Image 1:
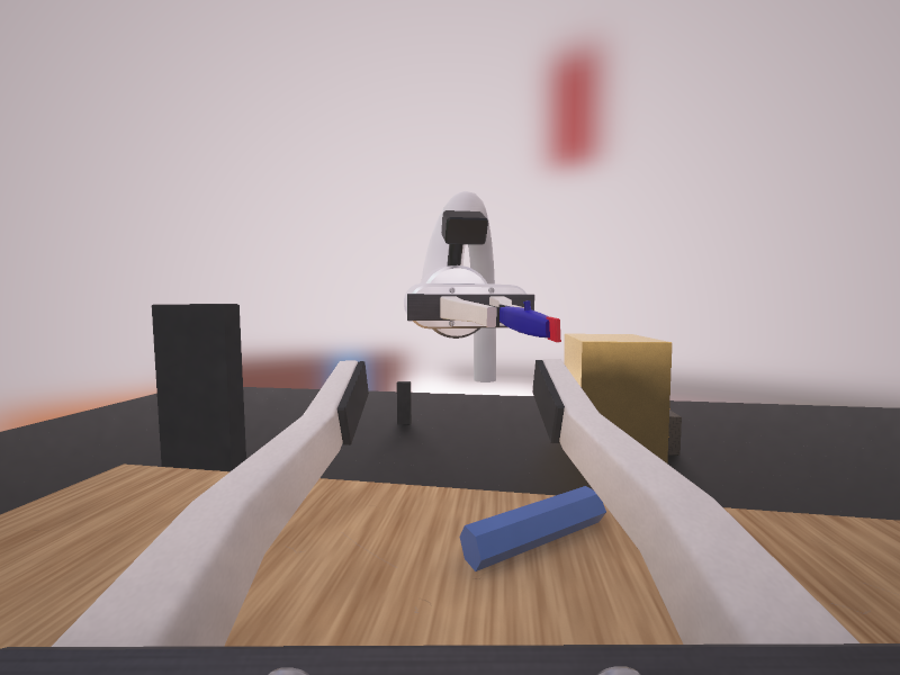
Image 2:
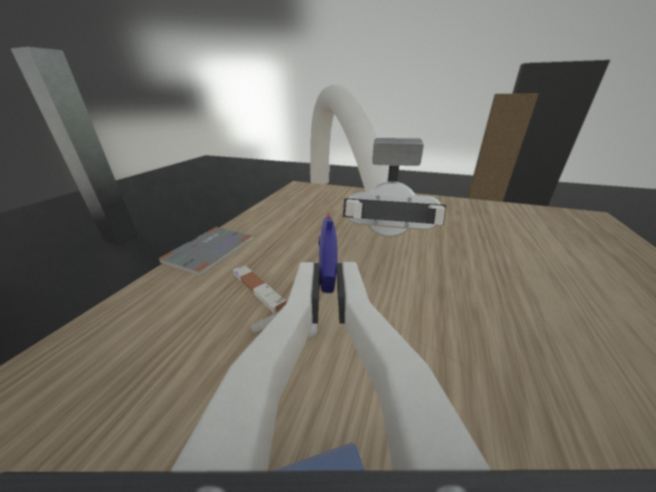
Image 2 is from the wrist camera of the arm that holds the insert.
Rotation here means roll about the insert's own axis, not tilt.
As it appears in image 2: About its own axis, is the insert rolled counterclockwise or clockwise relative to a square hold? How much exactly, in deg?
clockwise, 7 degrees
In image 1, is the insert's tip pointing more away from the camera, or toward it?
toward
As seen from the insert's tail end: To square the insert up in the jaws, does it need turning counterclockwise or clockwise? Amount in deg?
counterclockwise, 7 degrees
